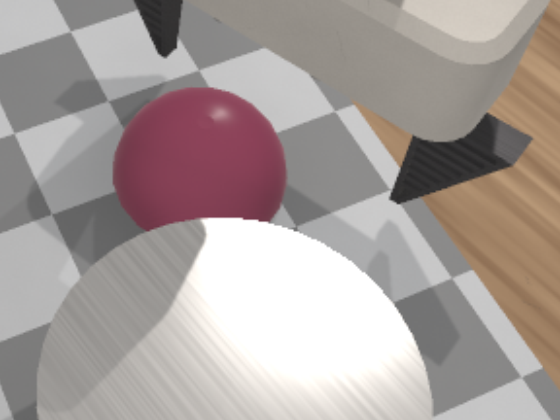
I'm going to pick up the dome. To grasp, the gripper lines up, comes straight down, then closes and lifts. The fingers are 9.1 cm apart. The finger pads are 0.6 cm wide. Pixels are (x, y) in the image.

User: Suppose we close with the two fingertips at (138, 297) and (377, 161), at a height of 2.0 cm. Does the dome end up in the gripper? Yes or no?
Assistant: No
